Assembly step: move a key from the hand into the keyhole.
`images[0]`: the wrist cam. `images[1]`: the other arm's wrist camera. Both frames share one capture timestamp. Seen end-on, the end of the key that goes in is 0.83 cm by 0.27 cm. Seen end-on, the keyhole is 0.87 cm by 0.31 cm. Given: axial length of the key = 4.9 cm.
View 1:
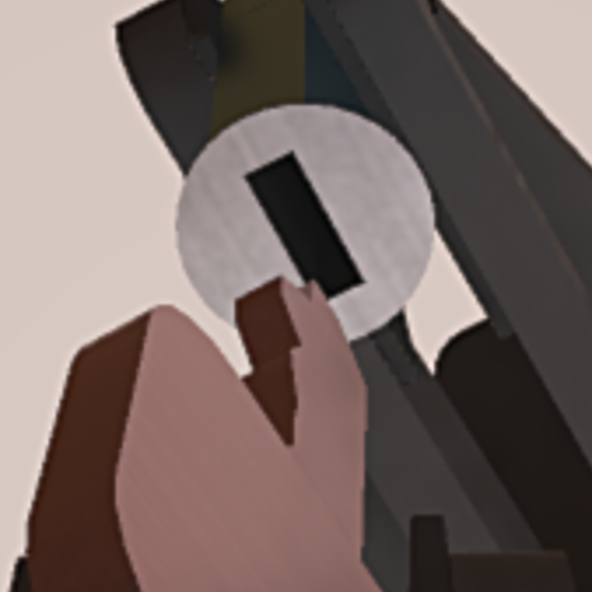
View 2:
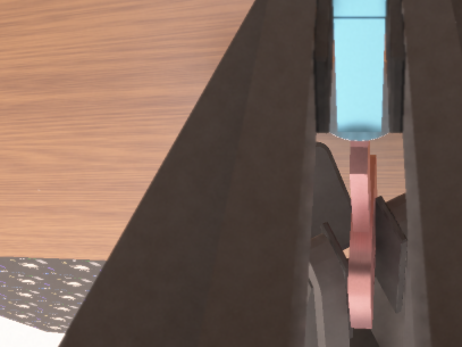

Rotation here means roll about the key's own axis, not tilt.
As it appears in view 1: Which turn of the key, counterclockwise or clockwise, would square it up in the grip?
Clockwise

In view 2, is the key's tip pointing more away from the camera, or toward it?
Toward
